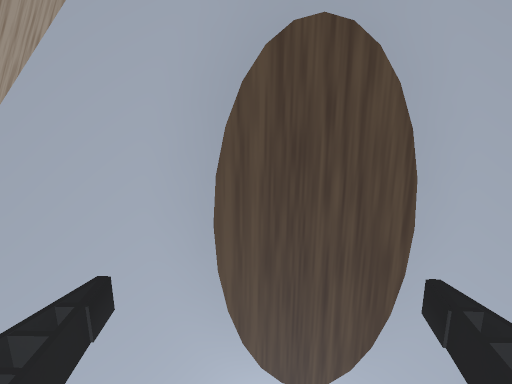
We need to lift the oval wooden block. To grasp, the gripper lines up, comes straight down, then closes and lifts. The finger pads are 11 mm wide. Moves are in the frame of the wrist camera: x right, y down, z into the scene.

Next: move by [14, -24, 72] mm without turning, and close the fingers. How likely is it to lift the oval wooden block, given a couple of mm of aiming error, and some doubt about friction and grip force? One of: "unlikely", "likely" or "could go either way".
unlikely

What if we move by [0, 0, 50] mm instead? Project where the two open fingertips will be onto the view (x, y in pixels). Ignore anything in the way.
[156, 262] and [371, 264]

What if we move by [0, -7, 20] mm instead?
[134, 257] and [397, 259]
